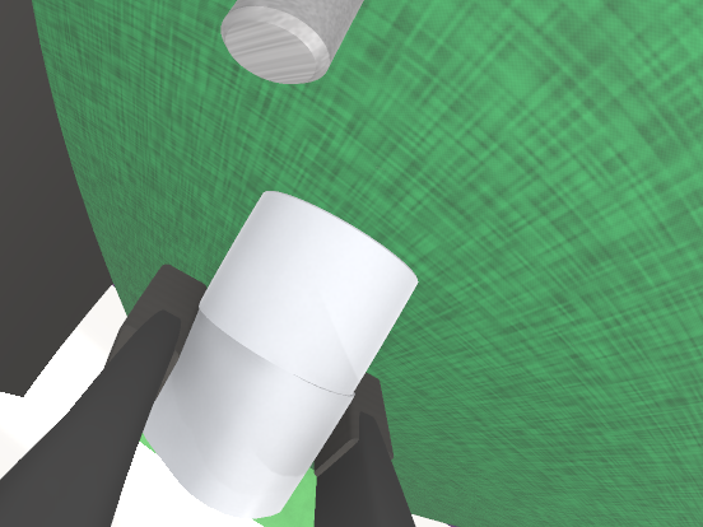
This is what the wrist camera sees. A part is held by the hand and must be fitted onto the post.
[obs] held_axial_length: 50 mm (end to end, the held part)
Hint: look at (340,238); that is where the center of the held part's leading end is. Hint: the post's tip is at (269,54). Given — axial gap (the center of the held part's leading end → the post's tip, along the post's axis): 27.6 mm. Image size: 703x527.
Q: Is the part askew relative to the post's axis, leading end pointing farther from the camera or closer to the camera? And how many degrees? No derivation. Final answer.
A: Closer, 8.4°

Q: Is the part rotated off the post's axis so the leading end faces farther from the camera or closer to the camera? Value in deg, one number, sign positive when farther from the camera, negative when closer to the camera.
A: -8.4

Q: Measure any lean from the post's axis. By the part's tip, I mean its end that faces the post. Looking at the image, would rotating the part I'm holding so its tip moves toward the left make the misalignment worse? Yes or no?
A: No

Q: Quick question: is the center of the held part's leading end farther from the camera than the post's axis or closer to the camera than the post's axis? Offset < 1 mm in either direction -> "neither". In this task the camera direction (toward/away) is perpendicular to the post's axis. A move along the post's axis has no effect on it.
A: Farther

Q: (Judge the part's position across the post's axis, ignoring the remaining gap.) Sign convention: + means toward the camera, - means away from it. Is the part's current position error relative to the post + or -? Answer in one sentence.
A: The error is -.

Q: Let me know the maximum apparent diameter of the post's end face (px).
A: 96 px

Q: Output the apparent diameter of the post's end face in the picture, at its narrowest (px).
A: 54 px

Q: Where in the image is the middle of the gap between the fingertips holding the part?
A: (264,346)

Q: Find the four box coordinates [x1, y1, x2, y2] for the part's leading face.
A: [264, 189, 418, 283]

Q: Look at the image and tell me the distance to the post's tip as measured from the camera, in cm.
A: 8.6 cm

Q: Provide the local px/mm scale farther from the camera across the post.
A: 2.9

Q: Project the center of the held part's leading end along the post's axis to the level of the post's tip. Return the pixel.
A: (386,120)
